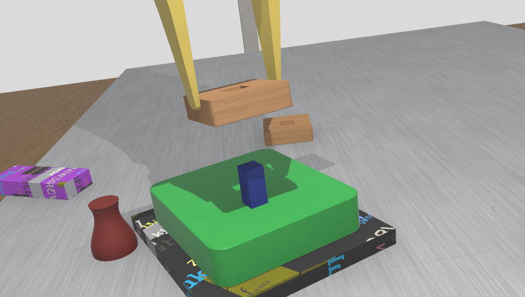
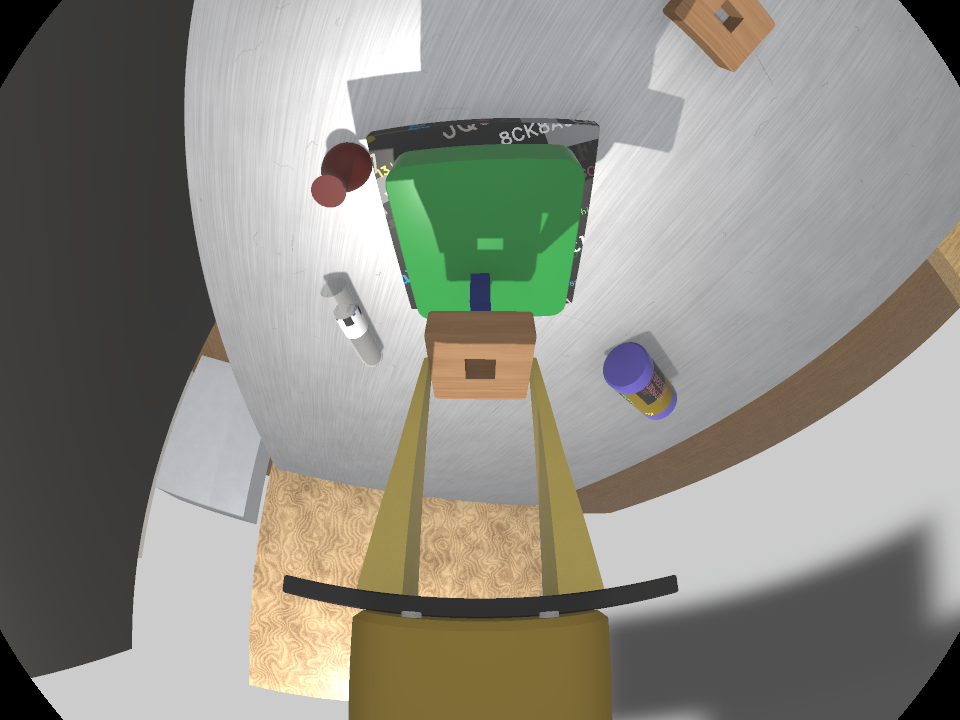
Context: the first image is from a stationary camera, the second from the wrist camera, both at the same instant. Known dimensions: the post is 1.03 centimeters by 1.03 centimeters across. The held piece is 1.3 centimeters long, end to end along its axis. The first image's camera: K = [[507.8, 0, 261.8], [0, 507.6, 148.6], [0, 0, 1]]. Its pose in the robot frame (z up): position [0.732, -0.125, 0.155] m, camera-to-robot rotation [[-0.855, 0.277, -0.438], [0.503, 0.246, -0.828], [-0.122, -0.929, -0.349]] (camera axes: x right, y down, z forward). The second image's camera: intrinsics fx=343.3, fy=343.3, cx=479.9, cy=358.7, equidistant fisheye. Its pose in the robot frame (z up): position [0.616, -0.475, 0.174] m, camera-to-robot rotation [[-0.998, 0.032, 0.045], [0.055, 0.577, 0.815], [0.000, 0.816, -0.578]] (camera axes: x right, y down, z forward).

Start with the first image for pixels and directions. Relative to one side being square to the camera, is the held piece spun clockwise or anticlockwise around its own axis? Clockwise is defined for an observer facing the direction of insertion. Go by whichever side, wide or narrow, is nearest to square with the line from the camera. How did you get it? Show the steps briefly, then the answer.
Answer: Across its leading end, its midline runs from (200, 123) to (274, 103)
Square to the camera, that would run from (198, 120) to (279, 104)
So it's rolled about 22° anticlockwise
Answer: Anticlockwise
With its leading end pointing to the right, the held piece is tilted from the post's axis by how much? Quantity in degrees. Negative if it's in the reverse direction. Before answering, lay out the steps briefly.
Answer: Leading end at (238, 112)
10 mm back along its center line: (234, 93)
If it were straight, that would be at (236, 94)
The difference has a component of 1.1 px to the left
At about 1.95 px/mm, that's 1.1 / 1.95 = 0.6 mm
Its rear end leans asin(0.6 / 10) = 3° that way, so its leading end points to the right
Answer: 3
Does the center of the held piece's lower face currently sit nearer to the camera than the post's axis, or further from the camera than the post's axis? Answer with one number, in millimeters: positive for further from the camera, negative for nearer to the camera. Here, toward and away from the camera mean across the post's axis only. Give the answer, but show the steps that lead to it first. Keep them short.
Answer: The first image: leading end at (238, 112), post at (250, 165)
The second image: leading end at (480, 347), post at (480, 309)
Let g be the gap along the axis, d the offset away from the first image's camera, and s the offset to the right in the first image
s ≈ -1.9 mm
In the first image it looks 27.9 mm out along the axis: 0.93 g + 0.38 d = 27.9
In the second image it looks 17.1 mm out along the axis: 0.72 g - 0.64 d + 0.27 s = 17.1
Solving: g = 28.3 mm, d = 4.3 mm
Answer: 4.3
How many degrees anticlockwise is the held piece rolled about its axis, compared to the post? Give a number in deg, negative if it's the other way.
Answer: -3
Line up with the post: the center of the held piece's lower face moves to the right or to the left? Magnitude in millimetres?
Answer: Right, 1.9 mm
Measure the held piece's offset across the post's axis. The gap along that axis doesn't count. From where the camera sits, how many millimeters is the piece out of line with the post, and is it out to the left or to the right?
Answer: 1.9 mm, to the left
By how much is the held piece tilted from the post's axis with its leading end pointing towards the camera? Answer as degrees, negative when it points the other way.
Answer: 6
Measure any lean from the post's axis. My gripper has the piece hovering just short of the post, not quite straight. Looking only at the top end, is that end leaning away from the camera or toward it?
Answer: Away from the camera.
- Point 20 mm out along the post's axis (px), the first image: (244, 130)
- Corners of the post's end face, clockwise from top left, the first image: (236, 165), (253, 160), (263, 165), (246, 171)
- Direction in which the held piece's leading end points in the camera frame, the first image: [0.18, 0.95, 0.25]
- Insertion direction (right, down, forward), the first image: [0.12, 0.93, 0.35]
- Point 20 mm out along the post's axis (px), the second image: (480, 339)
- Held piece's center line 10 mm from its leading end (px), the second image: (480, 364)
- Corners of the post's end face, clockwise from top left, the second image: (469, 302), (490, 301), (491, 315), (471, 316)
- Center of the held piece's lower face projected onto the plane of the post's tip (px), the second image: (480, 302)
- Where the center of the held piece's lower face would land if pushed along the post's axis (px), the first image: (245, 163)
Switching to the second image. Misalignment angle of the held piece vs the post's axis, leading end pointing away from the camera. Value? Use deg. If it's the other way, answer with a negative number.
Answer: 7
